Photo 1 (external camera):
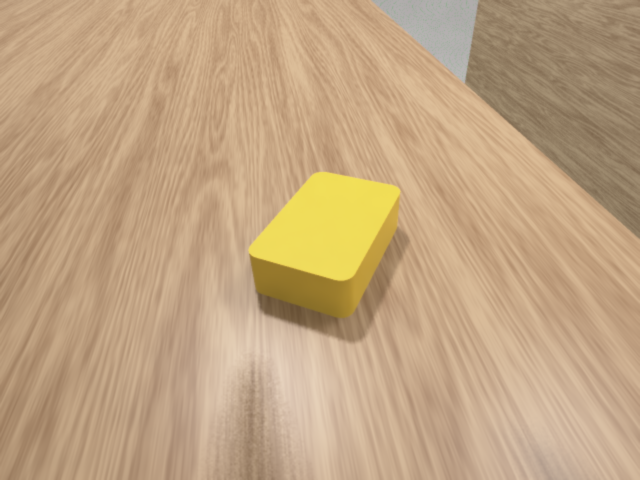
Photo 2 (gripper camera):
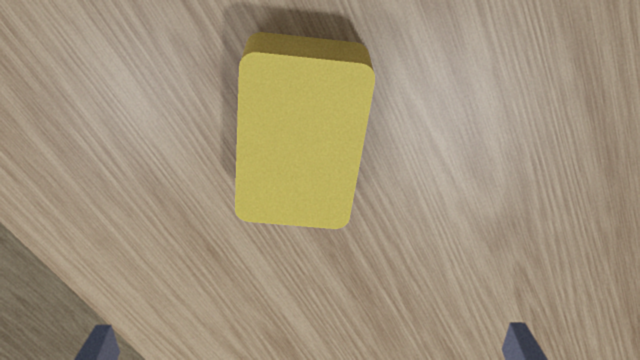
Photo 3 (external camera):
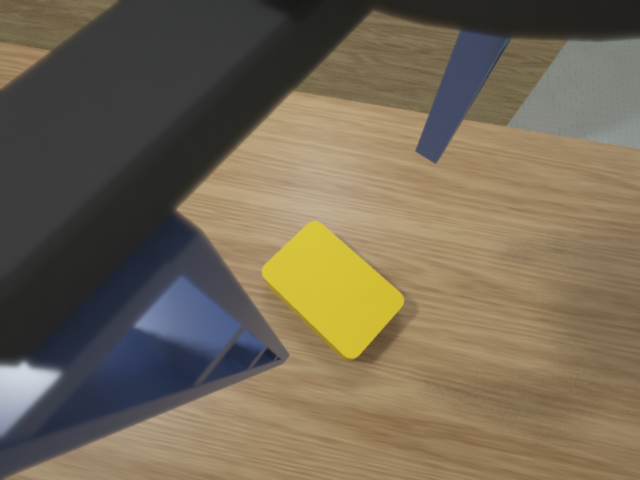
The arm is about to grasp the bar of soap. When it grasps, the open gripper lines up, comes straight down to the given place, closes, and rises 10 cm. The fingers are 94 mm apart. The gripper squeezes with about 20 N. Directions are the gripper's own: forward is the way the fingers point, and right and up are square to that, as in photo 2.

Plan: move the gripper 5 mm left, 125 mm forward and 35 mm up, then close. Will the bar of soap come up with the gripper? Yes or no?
No

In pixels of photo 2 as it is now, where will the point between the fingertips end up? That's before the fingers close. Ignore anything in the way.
(299, 29)
